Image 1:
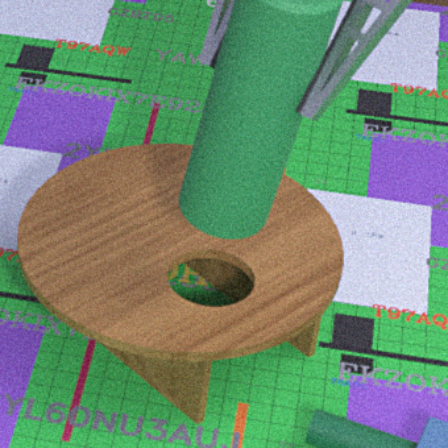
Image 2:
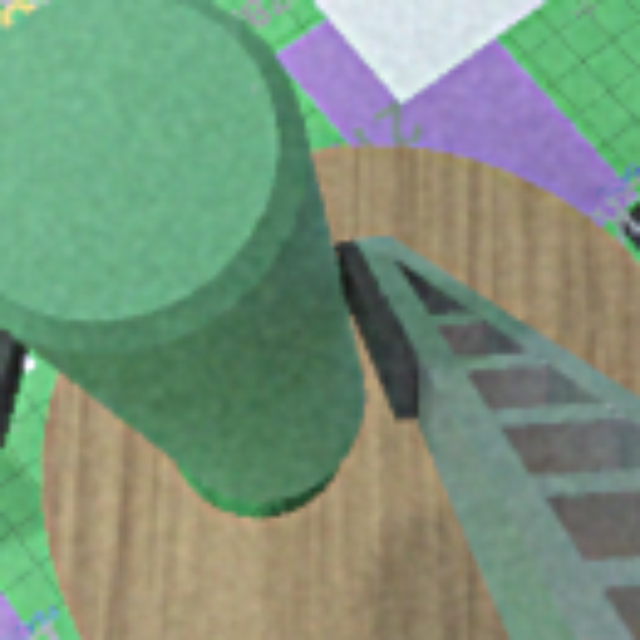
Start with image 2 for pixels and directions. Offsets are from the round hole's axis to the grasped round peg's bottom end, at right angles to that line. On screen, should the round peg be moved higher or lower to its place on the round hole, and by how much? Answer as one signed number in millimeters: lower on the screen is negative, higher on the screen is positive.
+1 mm

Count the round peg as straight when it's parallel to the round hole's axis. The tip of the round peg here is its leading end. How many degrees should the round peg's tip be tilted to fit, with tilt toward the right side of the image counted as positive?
-9°

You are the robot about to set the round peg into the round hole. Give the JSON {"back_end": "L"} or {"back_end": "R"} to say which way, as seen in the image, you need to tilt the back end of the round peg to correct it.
{"back_end": "R"}

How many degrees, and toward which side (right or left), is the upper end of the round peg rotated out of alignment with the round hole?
9° to the left
